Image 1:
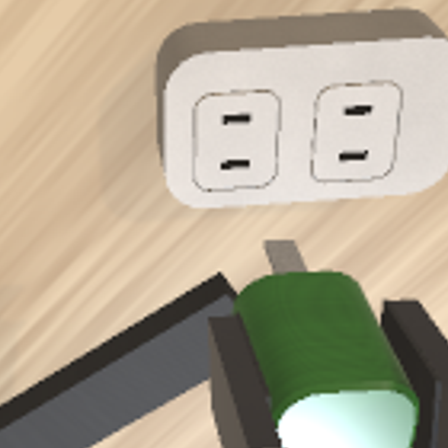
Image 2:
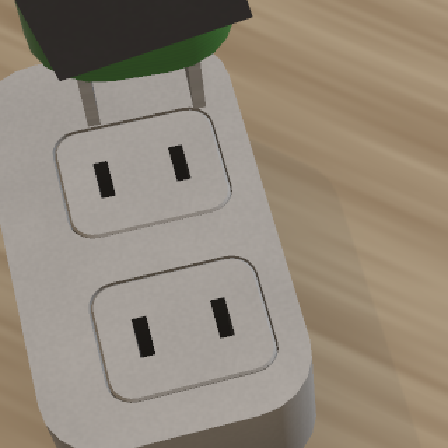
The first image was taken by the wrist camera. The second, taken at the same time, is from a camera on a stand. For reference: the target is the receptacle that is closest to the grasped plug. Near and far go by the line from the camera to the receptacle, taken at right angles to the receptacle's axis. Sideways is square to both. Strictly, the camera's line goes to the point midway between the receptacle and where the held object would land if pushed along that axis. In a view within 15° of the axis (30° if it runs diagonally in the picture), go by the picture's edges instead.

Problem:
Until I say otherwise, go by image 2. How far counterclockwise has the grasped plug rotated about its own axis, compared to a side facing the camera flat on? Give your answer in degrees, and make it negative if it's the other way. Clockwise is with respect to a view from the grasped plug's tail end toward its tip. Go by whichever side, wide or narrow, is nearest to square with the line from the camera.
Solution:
1
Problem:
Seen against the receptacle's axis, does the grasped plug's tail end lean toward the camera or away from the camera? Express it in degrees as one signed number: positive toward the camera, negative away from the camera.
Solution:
-2
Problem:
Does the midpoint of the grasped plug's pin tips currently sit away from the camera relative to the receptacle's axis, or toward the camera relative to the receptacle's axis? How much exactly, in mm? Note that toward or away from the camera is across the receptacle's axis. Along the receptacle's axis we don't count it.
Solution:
1.1 mm toward
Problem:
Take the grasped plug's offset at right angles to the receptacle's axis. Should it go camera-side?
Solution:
No.
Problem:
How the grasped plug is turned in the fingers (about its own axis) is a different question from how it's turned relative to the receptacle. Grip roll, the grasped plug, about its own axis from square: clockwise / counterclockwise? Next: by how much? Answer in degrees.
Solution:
4° clockwise
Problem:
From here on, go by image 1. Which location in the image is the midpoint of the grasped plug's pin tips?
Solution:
(275, 267)
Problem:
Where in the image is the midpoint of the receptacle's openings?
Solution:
(236, 141)
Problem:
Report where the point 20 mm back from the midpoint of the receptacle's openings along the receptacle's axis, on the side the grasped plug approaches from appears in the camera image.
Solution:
(249, 177)
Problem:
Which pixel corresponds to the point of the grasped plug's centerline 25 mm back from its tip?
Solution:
(303, 336)
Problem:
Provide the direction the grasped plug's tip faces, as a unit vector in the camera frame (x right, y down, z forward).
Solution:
[-0.07, -0.60, 0.80]
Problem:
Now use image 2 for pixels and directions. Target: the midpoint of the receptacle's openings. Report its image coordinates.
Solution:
(183, 327)
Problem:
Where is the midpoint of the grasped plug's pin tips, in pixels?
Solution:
(143, 98)
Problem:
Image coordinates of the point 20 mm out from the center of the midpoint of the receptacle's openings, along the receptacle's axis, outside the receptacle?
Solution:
(167, 261)
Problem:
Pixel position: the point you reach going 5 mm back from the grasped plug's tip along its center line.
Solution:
(138, 71)
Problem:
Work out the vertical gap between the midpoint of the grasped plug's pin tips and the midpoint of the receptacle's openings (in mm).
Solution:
59.1
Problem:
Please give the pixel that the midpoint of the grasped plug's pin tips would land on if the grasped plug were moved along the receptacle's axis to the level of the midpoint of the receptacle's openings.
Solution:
(194, 330)
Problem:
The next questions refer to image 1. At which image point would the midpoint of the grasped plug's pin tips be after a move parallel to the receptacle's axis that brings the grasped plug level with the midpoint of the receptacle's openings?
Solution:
(231, 148)
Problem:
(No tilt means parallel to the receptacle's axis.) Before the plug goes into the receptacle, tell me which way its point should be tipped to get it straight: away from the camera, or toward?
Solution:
Away
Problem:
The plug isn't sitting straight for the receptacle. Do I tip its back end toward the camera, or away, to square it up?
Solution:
Toward
